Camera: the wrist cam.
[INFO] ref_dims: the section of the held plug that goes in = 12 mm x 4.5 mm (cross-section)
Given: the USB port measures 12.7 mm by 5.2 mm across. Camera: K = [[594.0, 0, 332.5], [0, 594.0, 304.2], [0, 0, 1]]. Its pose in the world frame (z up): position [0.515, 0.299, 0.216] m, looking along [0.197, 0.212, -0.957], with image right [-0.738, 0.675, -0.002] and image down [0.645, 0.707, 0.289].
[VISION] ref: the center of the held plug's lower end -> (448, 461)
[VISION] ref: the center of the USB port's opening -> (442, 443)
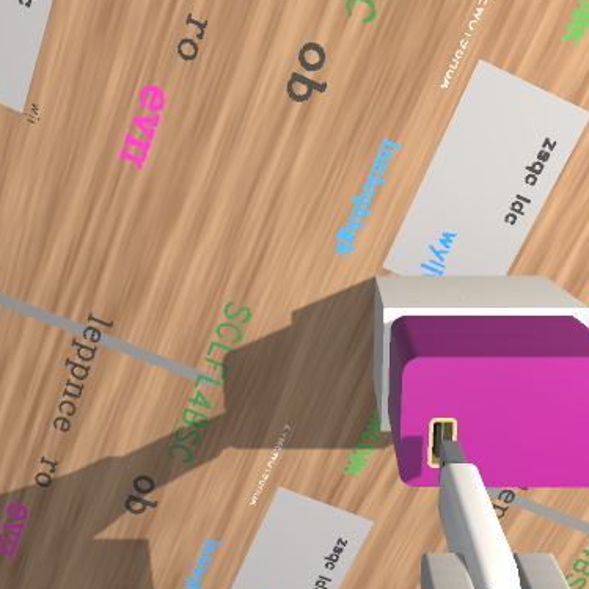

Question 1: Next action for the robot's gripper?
It's lined up and straight, so push it straight in.
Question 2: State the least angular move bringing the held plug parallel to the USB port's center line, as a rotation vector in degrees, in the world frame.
[0, 0, 0]
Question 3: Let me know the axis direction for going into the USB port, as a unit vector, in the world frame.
[0.00, 0.00, -1.00]
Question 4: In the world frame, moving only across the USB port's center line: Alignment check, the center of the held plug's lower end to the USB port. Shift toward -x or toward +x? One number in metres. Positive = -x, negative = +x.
0.0001
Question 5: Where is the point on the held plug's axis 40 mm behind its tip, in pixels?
(486, 578)
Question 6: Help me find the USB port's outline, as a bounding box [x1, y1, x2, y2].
[431, 421, 453, 464]
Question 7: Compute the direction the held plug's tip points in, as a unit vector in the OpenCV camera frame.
[0.01, -0.29, 0.96]
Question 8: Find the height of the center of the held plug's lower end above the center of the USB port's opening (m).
0.0089 m
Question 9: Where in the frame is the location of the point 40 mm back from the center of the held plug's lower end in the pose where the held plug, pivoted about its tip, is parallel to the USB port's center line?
(487, 578)
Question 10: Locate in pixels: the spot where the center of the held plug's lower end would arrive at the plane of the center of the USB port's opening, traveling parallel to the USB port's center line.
(441, 443)
